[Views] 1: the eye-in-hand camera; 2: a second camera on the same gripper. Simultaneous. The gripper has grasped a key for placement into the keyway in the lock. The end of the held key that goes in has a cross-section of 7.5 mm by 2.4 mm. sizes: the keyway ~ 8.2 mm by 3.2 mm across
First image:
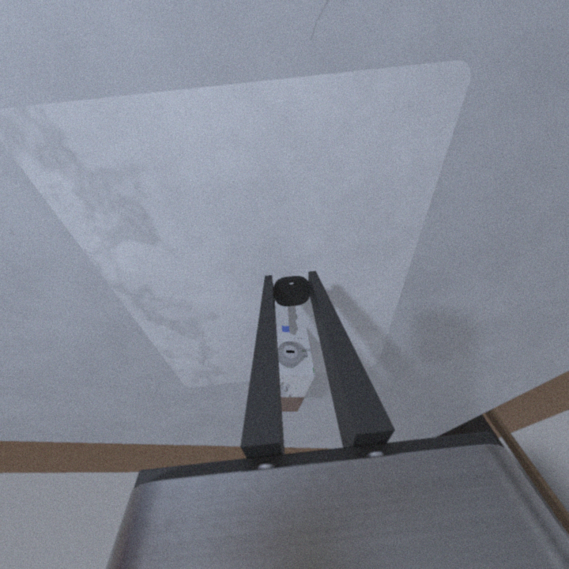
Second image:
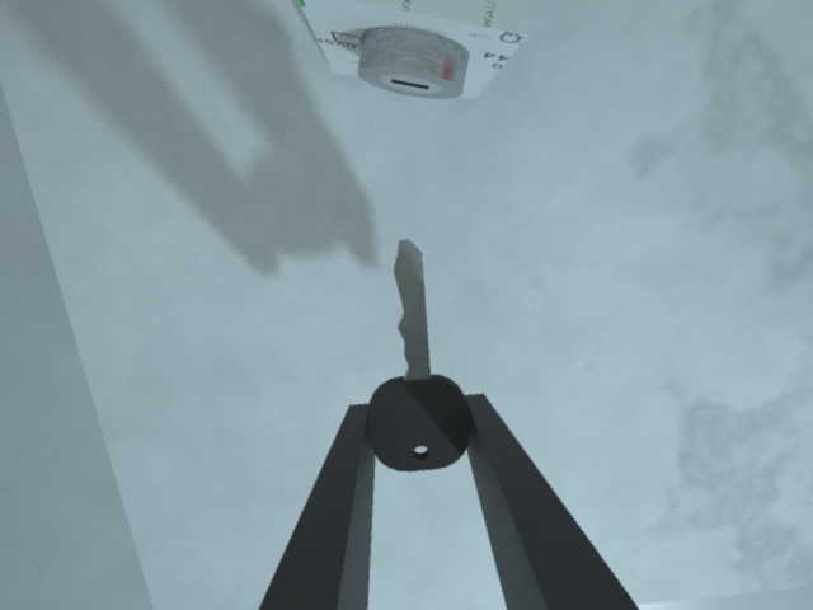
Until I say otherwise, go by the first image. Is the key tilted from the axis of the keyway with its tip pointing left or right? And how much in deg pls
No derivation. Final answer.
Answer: Right, 14°

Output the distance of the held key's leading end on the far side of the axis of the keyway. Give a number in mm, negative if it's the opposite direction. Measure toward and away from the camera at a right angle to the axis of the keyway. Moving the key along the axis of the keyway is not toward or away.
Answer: -6.5

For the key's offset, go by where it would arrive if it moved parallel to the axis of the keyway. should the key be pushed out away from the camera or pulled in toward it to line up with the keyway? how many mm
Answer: pushed out away from the camera, 6.5 mm

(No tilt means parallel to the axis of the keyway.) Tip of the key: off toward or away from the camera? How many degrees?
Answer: Away, 4°

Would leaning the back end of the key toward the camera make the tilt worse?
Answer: Yes
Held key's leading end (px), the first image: [294, 333]
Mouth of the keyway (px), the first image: [290, 351]
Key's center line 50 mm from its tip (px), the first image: [291, 286]
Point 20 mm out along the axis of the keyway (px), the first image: [295, 338]
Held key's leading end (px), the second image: [403, 240]
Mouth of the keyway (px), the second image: [410, 84]
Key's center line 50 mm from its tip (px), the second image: [420, 440]
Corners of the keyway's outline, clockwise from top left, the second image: [391, 78], [429, 86], [428, 89], [391, 82]
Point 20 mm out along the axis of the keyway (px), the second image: [395, 179]
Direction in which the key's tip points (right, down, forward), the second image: [-0.08, -0.96, -0.26]
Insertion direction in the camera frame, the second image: [0.17, -0.96, -0.23]
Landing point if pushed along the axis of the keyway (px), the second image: [430, 81]
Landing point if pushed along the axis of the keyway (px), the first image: [286, 356]

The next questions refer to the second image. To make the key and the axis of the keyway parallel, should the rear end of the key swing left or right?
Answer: Left

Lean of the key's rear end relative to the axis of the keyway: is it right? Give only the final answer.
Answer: Yes
